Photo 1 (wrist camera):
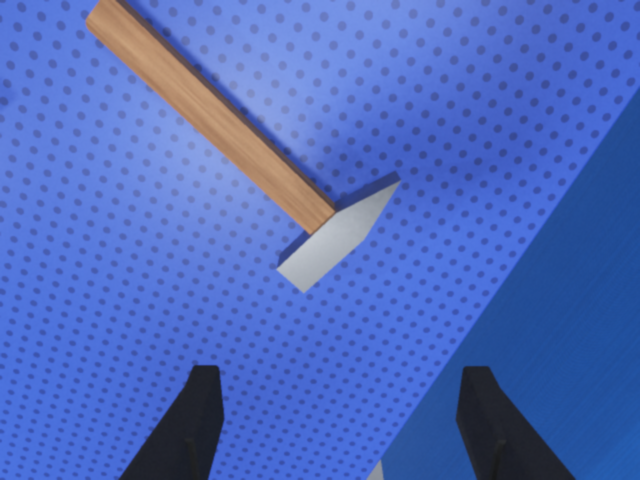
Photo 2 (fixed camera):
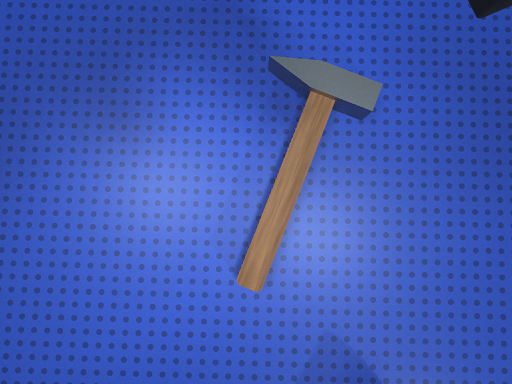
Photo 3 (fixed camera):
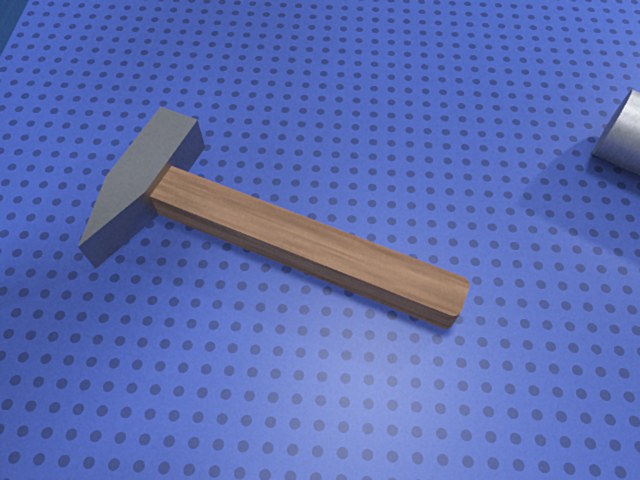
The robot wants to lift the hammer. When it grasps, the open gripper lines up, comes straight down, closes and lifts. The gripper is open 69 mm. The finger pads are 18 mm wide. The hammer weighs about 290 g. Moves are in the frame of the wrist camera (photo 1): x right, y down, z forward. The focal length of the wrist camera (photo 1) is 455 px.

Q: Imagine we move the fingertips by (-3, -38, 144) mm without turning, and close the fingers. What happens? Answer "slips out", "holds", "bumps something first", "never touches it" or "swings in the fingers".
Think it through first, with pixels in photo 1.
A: Open fingertips: (268, 251) and (382, 251)
Their height above the table: 7 mm
Way in: clear.
The fingers overlap it by 15 mm from their tips.
Width at the pads: 42 mm
Once gripped, the pads press on it head-on.
Weight: about 290 g
Center of mass: (321, 224), 20 mm horizontally from the middle of where it's gripped
The pads can hold that.
Answer: holds
